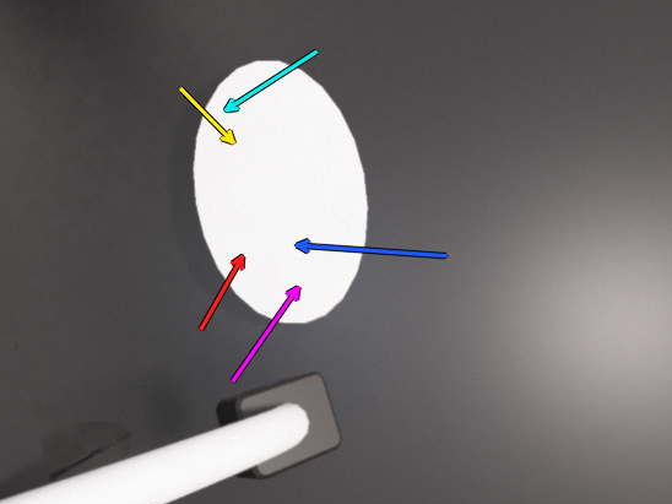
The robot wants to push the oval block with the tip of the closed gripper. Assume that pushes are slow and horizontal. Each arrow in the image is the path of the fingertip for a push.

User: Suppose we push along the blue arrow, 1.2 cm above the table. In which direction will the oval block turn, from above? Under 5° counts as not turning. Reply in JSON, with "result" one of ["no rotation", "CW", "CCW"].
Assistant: {"result": "CW"}
